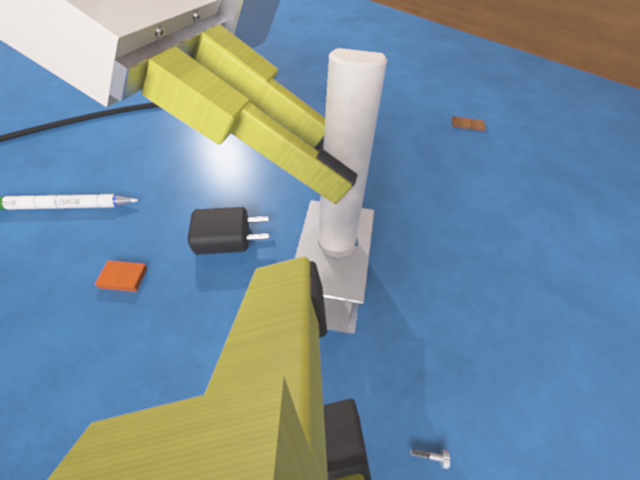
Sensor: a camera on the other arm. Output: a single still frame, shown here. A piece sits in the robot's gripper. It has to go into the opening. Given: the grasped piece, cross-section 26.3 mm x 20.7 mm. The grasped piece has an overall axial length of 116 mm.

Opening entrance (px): [338, 240]
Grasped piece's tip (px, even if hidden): [336, 239]
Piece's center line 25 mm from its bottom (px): [340, 211]
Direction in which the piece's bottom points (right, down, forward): [-0.05, 0.72, 0.69]
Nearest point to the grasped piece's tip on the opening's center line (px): [338, 239]
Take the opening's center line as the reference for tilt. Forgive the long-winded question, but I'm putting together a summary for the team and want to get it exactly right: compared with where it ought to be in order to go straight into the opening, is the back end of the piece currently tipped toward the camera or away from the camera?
Away
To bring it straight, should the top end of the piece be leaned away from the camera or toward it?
Lean it 10 degrees toward the camera.
